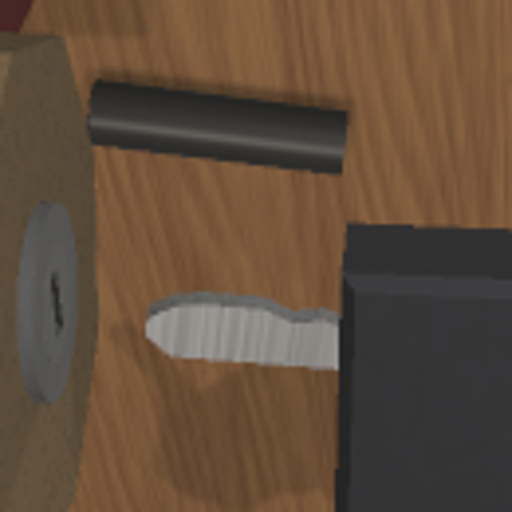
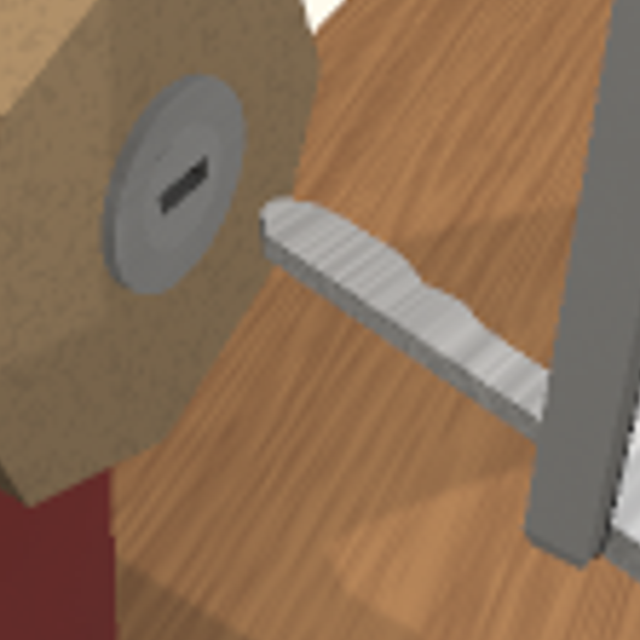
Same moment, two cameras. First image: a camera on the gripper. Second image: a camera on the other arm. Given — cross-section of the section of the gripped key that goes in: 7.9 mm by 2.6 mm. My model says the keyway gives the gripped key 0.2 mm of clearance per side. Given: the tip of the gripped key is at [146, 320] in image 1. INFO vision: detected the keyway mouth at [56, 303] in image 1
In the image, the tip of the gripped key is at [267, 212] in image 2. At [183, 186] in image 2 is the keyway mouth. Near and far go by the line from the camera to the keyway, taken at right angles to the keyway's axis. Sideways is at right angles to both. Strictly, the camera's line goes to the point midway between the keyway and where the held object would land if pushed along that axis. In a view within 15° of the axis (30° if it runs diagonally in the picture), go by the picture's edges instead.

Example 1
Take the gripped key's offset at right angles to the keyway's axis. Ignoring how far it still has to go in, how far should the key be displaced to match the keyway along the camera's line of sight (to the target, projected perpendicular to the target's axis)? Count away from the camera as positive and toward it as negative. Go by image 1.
+1 mm
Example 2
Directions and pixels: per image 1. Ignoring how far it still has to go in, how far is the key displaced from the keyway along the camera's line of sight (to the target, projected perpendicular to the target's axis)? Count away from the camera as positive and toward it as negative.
-1 mm
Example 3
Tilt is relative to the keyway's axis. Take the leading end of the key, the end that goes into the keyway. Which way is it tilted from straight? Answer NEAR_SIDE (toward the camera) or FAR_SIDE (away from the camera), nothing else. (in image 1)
NEAR_SIDE
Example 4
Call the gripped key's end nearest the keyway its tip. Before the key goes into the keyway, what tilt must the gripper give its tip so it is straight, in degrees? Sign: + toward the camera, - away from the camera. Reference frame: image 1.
-9.4°
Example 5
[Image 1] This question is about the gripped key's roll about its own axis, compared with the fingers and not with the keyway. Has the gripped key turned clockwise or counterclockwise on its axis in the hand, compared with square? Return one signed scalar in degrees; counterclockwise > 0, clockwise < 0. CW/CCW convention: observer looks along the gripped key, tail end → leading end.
14.1
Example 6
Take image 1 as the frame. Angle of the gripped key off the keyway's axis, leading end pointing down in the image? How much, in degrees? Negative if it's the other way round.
-2.4
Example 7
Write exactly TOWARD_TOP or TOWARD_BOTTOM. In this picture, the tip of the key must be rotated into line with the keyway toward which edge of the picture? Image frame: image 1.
TOWARD_BOTTOM
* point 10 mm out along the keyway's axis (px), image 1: [142, 306]
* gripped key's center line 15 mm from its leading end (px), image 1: [275, 331]
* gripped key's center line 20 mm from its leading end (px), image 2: [437, 325]
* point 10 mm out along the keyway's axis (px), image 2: [265, 222]
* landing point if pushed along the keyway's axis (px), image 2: [179, 175]
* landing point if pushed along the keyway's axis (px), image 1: [54, 317]
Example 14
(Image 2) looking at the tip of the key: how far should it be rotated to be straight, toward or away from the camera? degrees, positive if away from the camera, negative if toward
-1.9°
